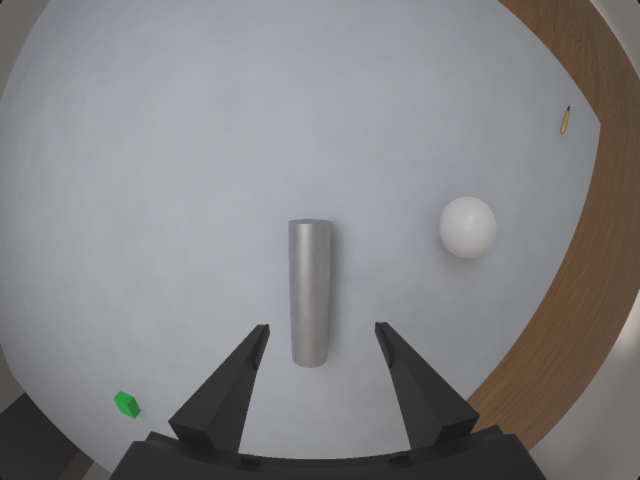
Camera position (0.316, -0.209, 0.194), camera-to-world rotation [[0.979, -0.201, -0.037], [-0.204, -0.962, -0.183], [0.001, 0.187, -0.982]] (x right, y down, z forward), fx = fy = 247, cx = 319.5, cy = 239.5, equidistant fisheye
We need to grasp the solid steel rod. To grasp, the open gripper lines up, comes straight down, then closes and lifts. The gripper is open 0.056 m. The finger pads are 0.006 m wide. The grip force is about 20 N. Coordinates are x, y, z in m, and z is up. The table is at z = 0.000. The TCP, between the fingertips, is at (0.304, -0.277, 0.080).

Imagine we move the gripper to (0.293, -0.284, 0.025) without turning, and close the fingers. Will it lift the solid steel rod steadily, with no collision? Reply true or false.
false

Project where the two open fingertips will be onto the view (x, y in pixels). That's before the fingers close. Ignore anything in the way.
(271, 301) and (346, 300)
